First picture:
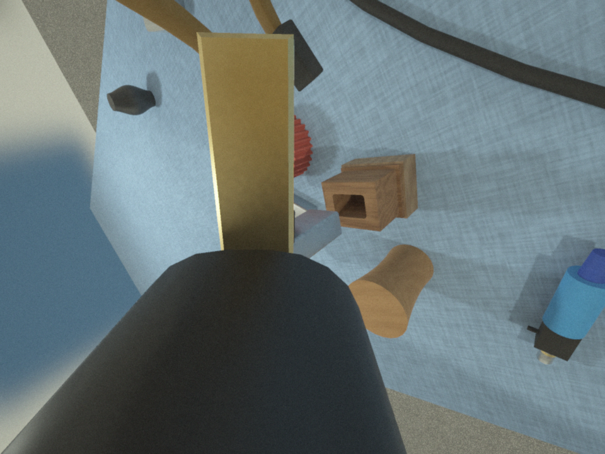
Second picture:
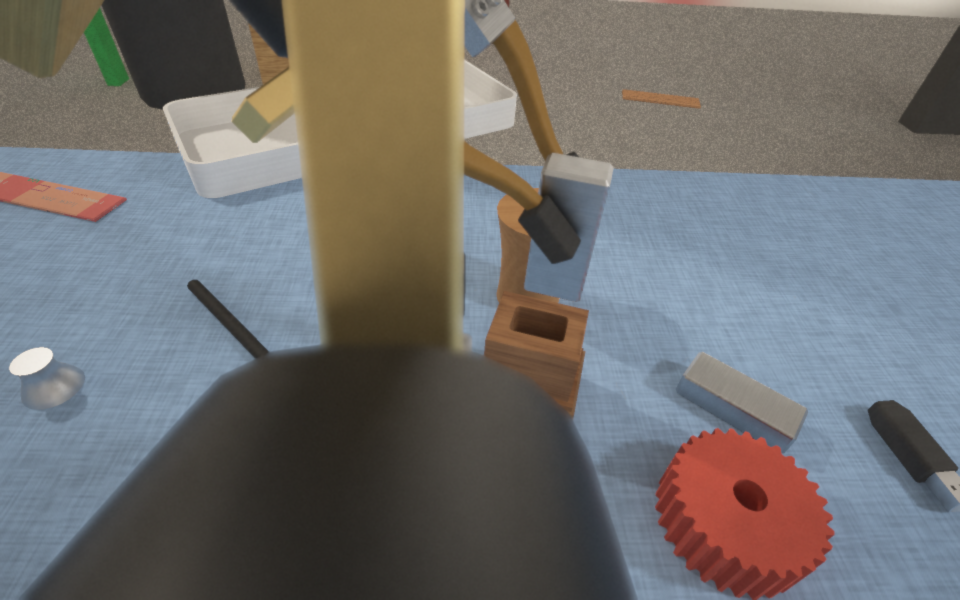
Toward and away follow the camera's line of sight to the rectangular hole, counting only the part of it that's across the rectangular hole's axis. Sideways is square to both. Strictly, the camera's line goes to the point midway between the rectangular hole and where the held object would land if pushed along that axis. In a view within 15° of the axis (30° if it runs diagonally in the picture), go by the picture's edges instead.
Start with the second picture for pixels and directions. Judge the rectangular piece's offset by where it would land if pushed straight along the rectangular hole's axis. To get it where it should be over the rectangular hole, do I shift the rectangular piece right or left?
left
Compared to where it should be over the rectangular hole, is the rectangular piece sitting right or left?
right
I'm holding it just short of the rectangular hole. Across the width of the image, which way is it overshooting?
To the right.
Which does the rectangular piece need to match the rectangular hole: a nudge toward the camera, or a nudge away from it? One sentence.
It needs a nudge toward the camera.
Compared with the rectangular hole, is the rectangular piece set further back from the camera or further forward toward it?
Further back
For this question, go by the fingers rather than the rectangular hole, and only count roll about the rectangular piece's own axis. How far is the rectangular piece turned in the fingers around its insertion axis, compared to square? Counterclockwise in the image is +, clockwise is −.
10°
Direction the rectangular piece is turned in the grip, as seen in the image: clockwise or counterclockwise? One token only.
counterclockwise
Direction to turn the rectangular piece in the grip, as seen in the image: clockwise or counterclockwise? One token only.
clockwise
